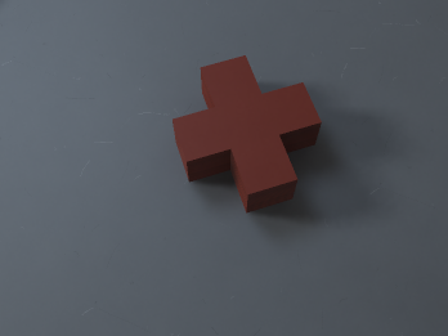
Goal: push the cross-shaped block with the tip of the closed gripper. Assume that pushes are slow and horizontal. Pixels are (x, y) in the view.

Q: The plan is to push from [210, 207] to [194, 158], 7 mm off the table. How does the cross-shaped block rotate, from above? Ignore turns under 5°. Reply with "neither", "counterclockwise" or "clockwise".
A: clockwise

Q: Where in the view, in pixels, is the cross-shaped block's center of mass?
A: [245, 132]

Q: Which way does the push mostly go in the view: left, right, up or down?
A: up
